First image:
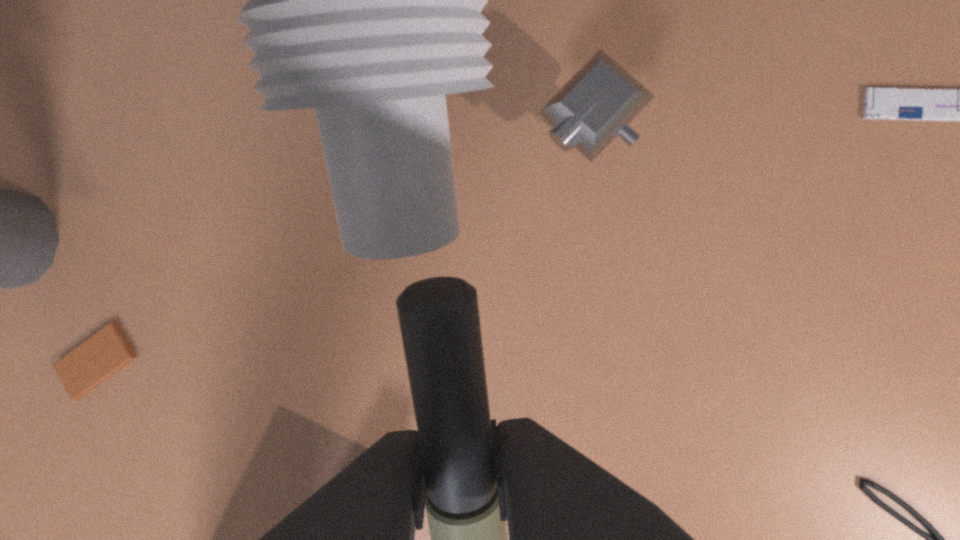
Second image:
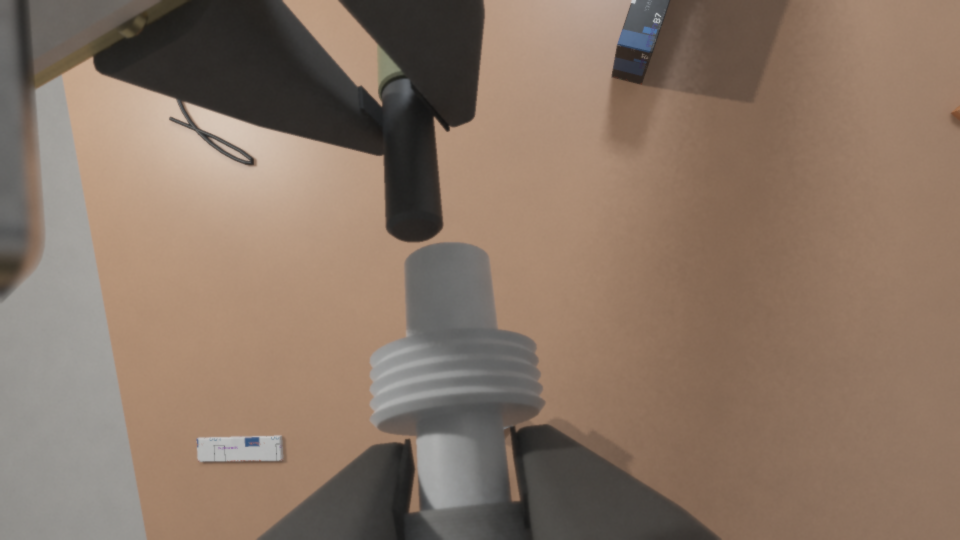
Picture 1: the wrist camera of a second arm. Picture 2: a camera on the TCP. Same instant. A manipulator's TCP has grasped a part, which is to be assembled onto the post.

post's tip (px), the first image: (435, 288)
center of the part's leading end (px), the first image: (402, 239)
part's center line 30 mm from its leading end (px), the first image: (368, 20)
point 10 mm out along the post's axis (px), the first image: (426, 223)
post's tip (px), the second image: (415, 231)
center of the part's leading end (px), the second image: (447, 262)
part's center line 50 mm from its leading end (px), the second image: (467, 532)
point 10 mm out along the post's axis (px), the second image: (417, 274)
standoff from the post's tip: 7 mm
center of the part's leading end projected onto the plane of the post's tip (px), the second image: (444, 235)
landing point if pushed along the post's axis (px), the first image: (408, 279)
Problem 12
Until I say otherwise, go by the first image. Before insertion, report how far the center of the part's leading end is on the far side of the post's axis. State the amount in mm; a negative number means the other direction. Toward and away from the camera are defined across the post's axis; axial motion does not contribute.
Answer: +5
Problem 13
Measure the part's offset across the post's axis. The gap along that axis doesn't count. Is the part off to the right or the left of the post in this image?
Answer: The left
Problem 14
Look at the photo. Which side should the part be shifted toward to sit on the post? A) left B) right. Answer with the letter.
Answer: B
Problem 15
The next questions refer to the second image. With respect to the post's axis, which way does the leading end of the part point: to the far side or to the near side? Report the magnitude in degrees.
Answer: far side, 1 deg
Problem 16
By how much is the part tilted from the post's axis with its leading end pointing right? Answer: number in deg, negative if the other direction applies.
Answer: +1
